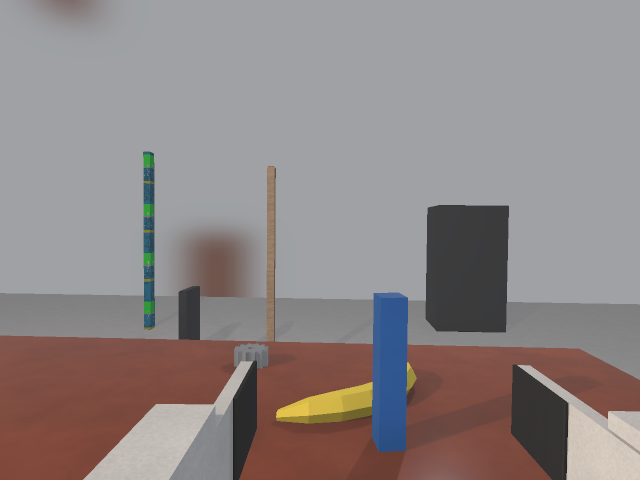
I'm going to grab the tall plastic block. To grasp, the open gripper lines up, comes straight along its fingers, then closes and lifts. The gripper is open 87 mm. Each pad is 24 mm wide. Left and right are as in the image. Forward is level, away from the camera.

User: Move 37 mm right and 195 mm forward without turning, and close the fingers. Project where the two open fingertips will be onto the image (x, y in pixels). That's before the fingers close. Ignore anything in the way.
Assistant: (339, 299) and (449, 300)

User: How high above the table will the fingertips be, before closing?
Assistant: 122 mm

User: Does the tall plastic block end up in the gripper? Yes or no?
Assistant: No
